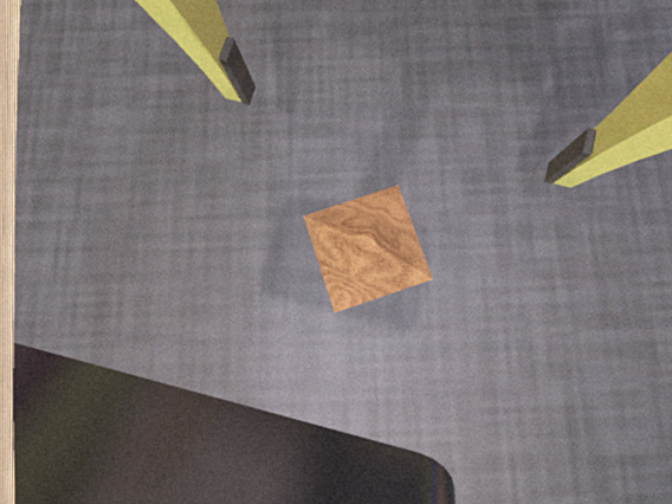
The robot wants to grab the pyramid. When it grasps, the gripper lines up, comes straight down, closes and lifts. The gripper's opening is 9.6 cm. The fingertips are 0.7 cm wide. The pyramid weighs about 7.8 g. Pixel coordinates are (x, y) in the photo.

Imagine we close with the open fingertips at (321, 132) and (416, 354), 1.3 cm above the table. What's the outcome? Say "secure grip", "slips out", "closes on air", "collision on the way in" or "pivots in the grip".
slips out
